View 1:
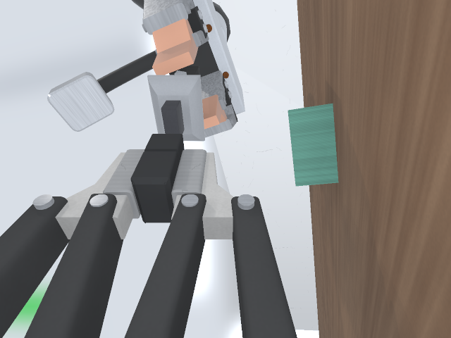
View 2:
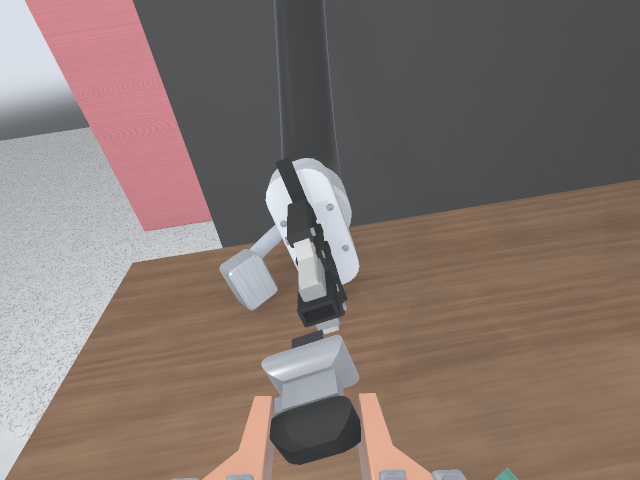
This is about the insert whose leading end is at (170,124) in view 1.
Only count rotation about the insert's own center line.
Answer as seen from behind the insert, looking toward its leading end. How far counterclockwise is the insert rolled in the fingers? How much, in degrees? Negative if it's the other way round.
19
